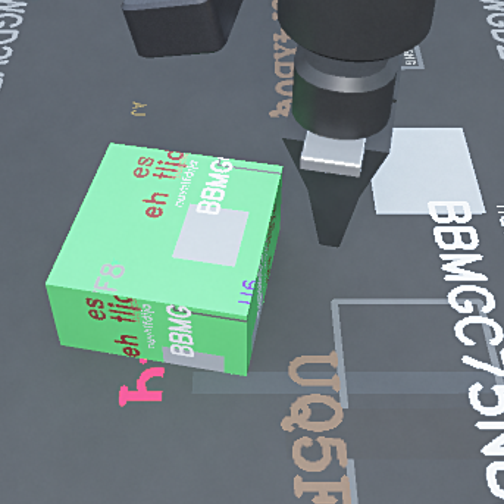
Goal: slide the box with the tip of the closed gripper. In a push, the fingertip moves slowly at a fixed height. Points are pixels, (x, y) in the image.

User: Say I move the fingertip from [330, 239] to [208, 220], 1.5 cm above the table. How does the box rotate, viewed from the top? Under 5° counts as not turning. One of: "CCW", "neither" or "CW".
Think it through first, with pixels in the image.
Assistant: In the image, it goes mostly left.
The center of mass is at [174, 253]. Projected to the push's height, it's at [175, 262].
The push's line passes above the center of mass.
Pushing left, above the center of mass, turns it counterclockwise.
Answer: CCW
